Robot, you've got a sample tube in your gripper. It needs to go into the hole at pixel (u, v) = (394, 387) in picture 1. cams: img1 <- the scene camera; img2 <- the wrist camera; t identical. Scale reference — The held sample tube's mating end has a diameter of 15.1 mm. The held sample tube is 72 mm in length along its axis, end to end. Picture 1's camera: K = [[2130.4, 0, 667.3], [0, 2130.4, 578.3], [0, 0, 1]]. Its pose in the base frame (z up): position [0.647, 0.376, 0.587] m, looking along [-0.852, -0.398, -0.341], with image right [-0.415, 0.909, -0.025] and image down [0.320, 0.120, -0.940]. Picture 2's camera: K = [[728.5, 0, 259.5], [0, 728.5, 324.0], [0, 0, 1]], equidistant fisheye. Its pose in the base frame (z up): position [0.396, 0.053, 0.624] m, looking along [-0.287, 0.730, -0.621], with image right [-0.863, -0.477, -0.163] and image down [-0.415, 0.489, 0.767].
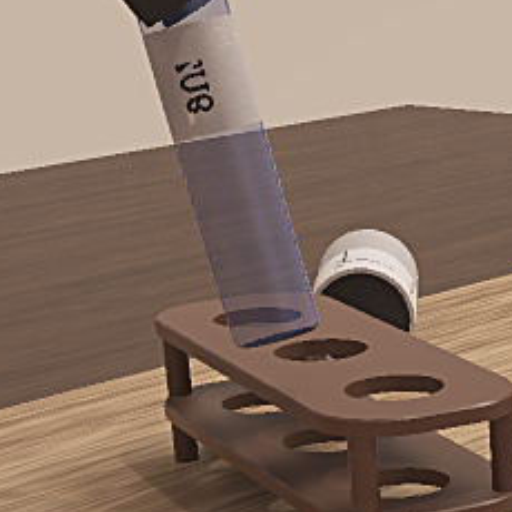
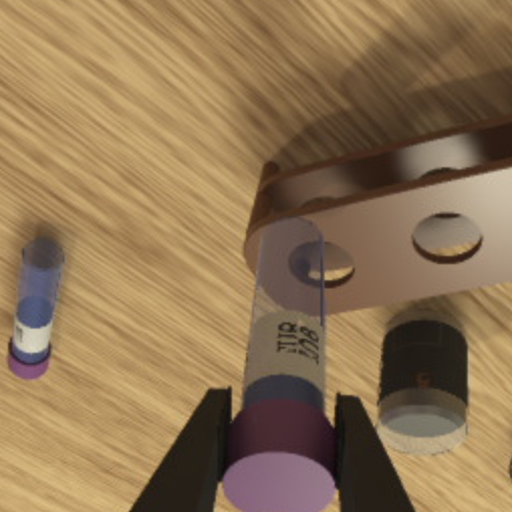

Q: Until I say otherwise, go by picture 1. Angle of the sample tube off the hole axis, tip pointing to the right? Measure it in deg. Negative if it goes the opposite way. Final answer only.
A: 11
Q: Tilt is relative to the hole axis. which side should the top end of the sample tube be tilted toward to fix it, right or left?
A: right
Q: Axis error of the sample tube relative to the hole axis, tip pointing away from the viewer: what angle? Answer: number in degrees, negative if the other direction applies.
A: -7
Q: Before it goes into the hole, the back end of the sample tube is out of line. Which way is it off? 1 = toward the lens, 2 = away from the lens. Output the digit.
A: 2
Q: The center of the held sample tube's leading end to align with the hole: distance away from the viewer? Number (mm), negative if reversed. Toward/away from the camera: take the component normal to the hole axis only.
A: 5
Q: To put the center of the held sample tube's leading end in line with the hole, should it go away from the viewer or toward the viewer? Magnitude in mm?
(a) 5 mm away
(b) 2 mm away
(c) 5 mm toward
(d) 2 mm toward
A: a
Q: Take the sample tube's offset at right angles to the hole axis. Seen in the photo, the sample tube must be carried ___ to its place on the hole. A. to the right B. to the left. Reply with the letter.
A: A
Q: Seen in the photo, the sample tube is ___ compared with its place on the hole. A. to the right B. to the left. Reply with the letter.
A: B
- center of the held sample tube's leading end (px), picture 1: [278, 337]
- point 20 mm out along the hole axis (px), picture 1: [386, 276]
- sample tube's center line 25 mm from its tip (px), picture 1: [236, 194]
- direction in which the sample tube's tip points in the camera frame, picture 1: [0.24, 0.94, 0.26]
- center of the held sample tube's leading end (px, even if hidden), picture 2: [292, 242]
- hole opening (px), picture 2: [321, 265]
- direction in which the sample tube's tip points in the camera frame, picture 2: [0.06, -0.63, 0.77]
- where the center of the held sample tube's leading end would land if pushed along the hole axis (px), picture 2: [298, 209]
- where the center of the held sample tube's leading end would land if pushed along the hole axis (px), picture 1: [284, 402]
